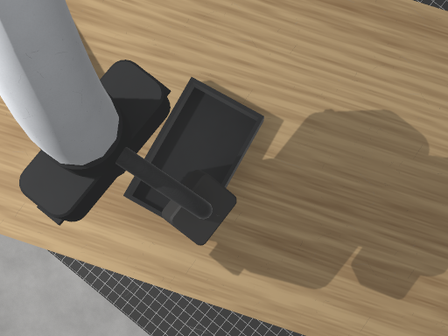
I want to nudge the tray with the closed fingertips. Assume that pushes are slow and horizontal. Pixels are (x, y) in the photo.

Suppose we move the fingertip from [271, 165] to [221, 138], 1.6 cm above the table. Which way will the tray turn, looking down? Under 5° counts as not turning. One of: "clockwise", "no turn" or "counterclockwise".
counterclockwise
